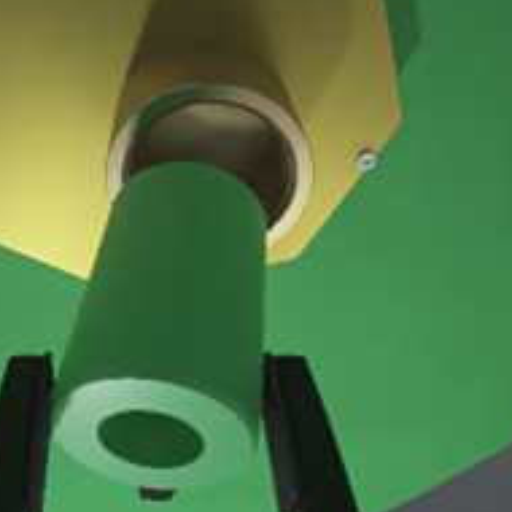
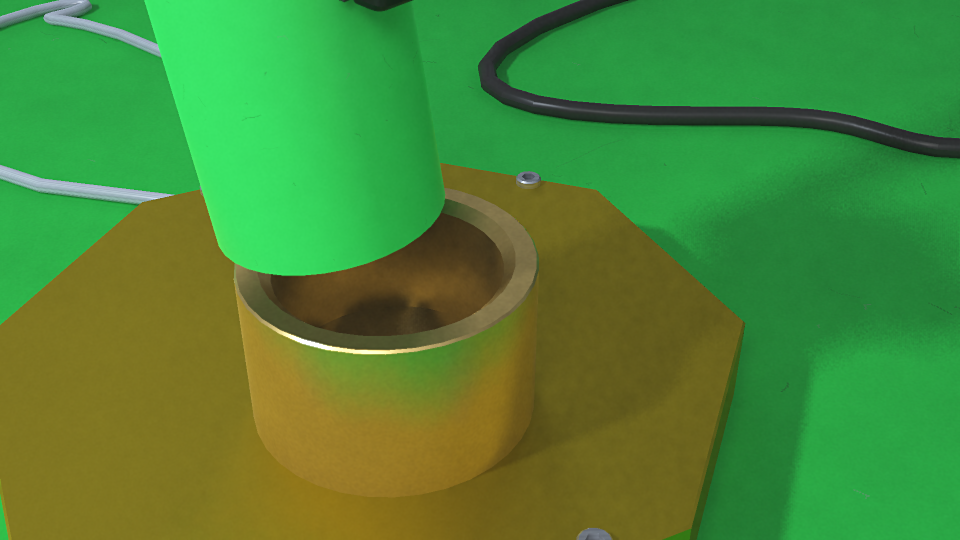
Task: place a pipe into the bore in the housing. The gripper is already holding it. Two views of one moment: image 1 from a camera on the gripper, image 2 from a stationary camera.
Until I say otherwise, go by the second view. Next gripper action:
Swing the pipe's back end 7° right and 2° towards the camera, pivoting on its tip. Shift the pipe 9.0 mm right and 1.1 mm away from the camera. Then slide it straight in.

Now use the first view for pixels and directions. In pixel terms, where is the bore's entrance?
(210, 181)

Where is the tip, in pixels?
(187, 228)

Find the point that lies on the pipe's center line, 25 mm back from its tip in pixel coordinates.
(175, 301)

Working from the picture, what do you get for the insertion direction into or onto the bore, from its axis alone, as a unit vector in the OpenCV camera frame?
[0.08, -0.63, 0.77]

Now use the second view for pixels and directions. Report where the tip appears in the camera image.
(331, 210)

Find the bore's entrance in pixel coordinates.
(387, 257)

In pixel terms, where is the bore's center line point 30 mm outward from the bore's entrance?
(379, 101)

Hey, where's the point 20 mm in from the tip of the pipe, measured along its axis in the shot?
(305, 102)

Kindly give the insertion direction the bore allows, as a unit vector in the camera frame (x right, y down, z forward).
[0.00, 0.83, 0.56]

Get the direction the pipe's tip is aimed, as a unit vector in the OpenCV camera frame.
[0.13, 0.83, 0.54]

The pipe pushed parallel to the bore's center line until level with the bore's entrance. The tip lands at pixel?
(335, 264)

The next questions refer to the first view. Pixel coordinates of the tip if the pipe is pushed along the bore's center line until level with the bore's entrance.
(186, 204)
